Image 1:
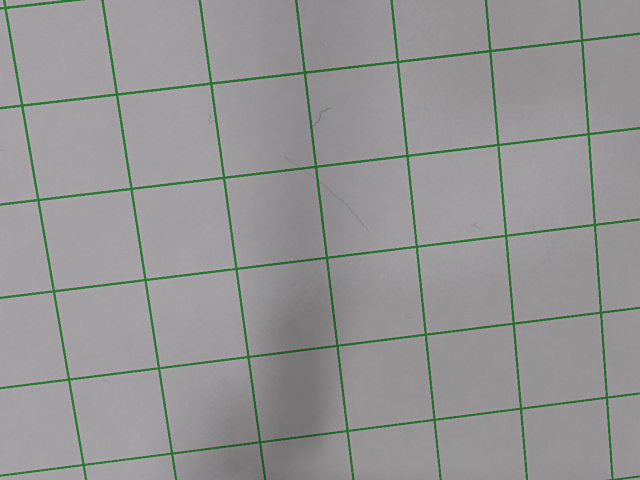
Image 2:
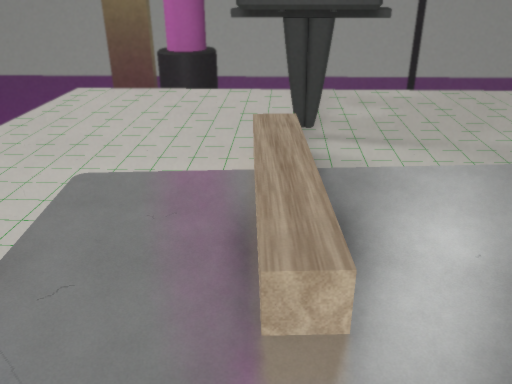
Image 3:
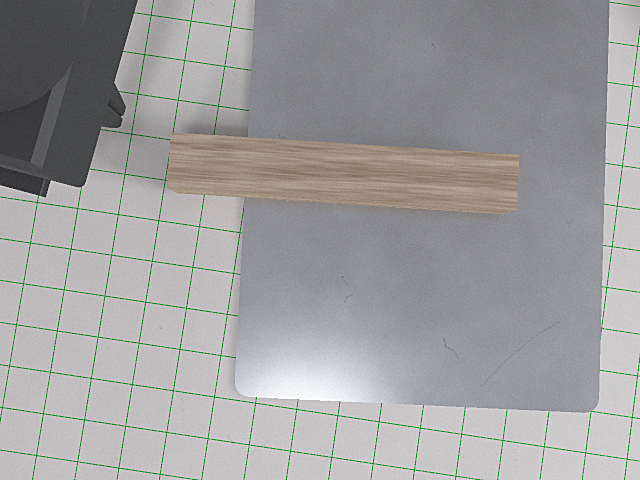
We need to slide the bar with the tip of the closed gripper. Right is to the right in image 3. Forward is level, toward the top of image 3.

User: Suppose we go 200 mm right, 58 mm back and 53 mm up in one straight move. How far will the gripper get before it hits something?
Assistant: About 34 mm
